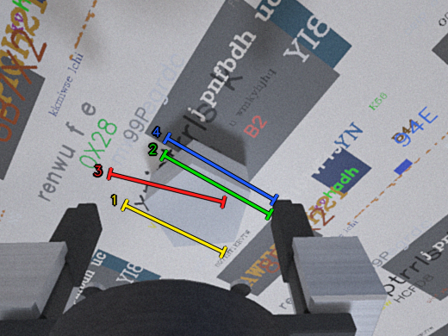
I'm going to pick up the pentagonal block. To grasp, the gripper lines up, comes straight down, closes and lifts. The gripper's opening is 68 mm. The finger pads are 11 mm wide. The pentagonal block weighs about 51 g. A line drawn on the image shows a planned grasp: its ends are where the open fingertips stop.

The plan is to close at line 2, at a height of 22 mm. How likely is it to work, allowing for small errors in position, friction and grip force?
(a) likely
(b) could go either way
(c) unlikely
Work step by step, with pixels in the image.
Open fingertips: (163, 155) and (269, 214)
Way in: clear.
The fingers overlap it by 5 mm from their tips.
Width at the pads: 42 mm
Once gripped, the pads press on it about 20° from head-on.
Weight: about 51 g
Center of mass: (199, 197), 17 mm horizontally from the middle of where it's gripped
The pads can hold that.
Answer: a
